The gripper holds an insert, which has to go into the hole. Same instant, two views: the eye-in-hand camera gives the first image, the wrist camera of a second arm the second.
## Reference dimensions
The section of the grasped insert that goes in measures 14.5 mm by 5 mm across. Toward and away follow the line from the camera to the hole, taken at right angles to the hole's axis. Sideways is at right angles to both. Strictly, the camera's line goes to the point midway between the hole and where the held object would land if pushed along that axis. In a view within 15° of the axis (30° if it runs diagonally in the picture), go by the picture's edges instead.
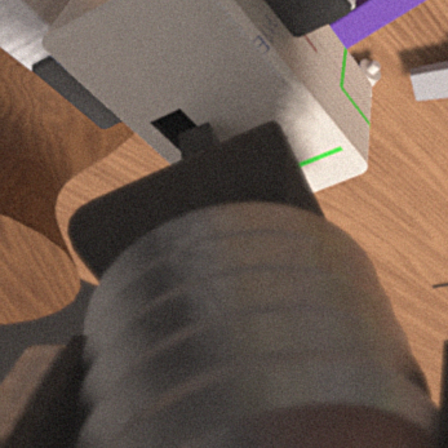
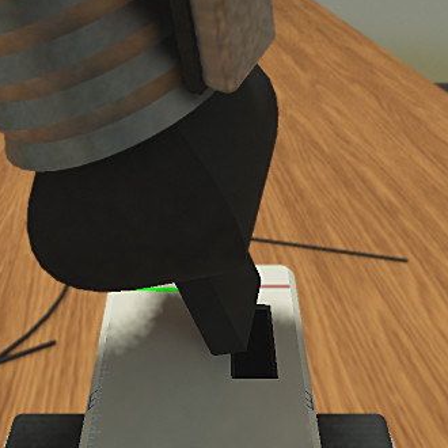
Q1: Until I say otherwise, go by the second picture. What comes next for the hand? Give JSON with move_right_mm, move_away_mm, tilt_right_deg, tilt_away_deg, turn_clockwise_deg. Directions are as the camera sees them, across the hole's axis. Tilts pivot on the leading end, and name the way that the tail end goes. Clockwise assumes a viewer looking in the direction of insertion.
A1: {"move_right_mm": 2.0, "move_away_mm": -2.3, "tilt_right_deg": 23, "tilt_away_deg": 3, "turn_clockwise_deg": -13}

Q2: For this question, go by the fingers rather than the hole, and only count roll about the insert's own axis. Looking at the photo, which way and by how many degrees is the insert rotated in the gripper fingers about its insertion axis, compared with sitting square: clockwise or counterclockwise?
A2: counterclockwise, 19.3°

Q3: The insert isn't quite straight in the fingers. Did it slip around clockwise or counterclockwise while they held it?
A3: It slipped around counterclockwise, 19.3 degrees.
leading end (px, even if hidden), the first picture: (213, 160)
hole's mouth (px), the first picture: (197, 147)
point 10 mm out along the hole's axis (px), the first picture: (182, 191)
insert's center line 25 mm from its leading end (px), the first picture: (231, 253)
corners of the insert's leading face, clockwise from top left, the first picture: (179, 133), (208, 121), (244, 184), (218, 197)
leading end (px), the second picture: (239, 317)
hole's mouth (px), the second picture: (252, 339)
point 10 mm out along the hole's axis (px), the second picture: (254, 280)
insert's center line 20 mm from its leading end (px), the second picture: (185, 209)
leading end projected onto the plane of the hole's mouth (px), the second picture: (238, 327)
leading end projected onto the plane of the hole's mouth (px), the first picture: (215, 152)
